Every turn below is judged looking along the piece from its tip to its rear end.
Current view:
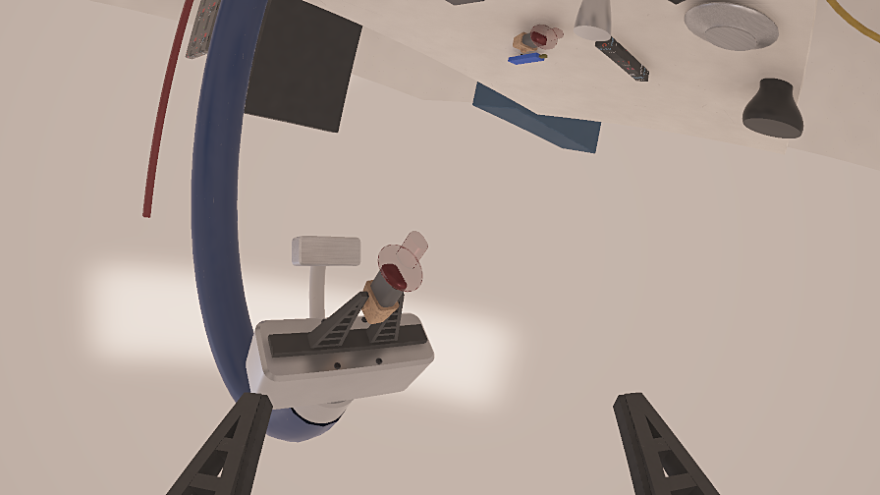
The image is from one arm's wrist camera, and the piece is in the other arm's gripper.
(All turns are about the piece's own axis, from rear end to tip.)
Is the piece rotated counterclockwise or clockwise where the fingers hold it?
counterclockwise

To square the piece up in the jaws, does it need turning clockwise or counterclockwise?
clockwise
